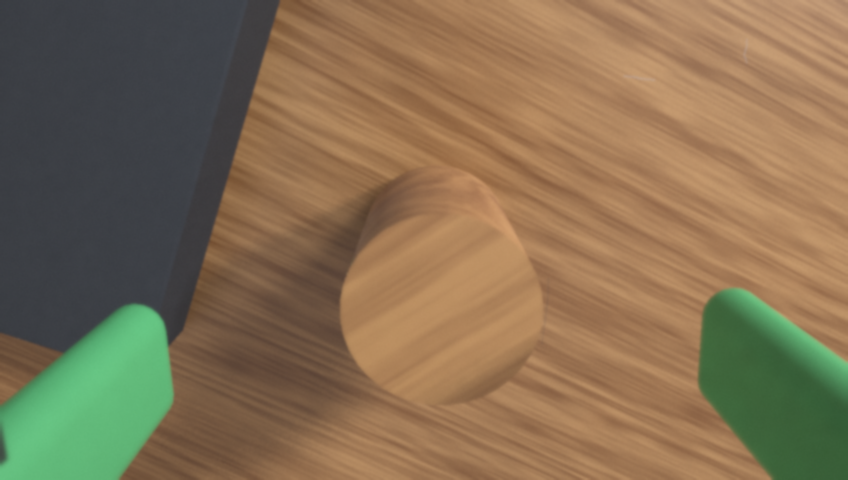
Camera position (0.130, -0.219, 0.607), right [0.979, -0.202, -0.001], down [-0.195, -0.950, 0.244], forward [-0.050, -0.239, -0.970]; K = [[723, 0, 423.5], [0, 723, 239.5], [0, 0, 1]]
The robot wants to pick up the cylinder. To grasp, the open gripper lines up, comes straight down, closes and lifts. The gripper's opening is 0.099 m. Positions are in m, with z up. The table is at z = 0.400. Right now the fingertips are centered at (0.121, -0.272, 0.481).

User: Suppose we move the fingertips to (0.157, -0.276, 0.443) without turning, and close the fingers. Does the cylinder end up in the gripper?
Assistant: No

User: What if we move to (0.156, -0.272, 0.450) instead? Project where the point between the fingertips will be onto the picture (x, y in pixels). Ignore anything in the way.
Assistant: (581, 270)

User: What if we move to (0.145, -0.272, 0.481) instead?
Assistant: (557, 329)
